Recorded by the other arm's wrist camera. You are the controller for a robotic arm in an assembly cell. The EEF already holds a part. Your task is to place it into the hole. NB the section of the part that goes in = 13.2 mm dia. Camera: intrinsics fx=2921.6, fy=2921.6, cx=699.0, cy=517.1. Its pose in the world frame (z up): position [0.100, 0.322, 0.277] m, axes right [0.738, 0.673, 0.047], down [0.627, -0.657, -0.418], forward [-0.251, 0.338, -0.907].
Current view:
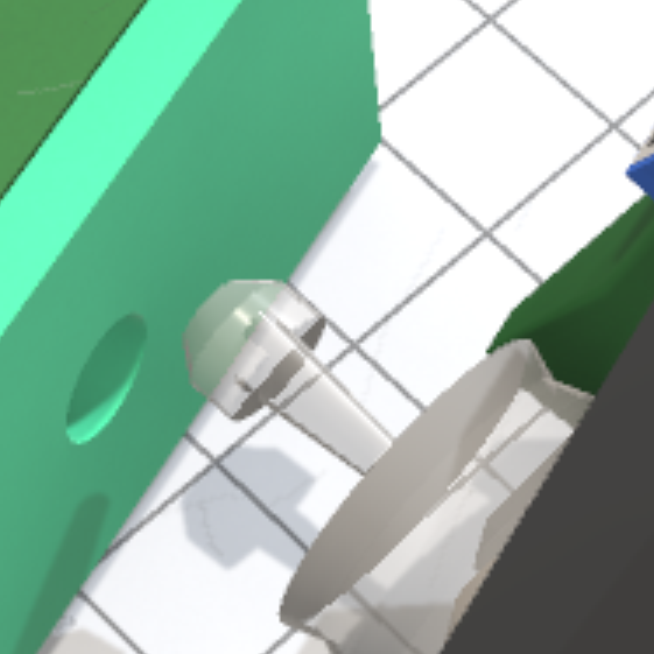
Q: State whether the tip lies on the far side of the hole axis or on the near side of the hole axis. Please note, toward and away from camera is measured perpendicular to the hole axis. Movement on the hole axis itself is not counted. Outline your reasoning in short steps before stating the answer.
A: Tip at (212, 311), hole at (106, 378)
Gap along the axis ≈ 4.3 mm
Pushed straight in, it lands at (173, 292)
Its miss has a component of 21.1 px to the far side
Scale that way ≈ 3.69 px/mm
Offset = 21.1 / 3.69 = 5.7 mm
Answer: far side

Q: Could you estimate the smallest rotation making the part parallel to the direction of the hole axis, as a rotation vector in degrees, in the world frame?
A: [2, -8, 12]

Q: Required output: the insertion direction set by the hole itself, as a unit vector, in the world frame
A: [-0.97, -0.26, 0.00]

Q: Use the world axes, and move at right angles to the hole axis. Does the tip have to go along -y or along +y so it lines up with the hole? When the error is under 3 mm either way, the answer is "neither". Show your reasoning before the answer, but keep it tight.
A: Move toward the bottom of the picture ≈ 10.1 mm, along [0.24, -0.90, -0.37]
Move to the far side ≈ -5.7 mm, along [-0.10, 0.36, -0.93]
y: 10.1 × -0.9 + -5.7 × 0.36 = -11.1 mm
Answer: -y

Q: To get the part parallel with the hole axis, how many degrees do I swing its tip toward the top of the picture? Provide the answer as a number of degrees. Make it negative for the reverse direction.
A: -14

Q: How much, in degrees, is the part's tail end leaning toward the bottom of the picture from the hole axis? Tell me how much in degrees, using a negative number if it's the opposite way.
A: 14

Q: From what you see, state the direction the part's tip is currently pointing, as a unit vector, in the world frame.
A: [-0.99, -0.04, 0.14]

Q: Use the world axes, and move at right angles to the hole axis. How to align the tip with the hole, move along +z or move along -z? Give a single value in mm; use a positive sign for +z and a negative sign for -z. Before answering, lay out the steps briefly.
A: Move toward the bottom of the picture ≈ 10.1 mm, along [0.24, -0.90, -0.37]
Move to the far side ≈ -5.7 mm, along [-0.10, 0.36, -0.93]
z: 10.1 × -0.37 + -5.7 × -0.93 = 1.6 mm
Answer: 1.6

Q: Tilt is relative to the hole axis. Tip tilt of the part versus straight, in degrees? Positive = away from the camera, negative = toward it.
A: -3°

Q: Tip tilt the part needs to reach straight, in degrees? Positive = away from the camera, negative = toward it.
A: +3°

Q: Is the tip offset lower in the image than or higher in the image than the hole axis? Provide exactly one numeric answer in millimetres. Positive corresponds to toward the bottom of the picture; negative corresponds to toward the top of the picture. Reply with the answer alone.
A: -10.1

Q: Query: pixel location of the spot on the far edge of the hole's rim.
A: (129, 388)

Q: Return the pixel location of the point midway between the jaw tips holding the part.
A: (429, 596)

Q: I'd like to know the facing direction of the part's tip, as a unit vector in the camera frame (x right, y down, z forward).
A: [-0.75, -0.65, 0.11]
